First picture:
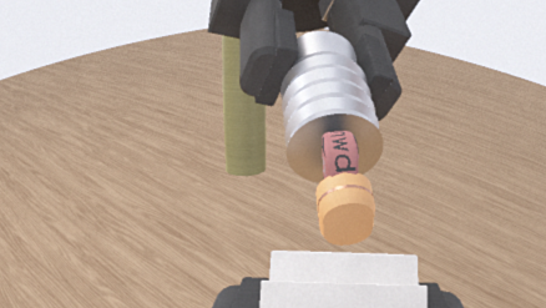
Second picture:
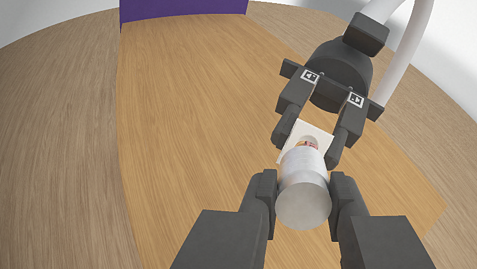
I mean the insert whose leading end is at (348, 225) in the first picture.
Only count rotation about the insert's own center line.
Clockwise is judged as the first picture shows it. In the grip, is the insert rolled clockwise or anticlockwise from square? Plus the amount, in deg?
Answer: 25 deg anticlockwise
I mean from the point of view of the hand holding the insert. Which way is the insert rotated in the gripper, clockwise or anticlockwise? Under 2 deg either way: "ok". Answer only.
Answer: Clockwise
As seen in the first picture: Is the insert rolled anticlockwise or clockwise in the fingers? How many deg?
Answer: 25 deg anticlockwise
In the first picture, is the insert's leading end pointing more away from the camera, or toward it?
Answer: Toward
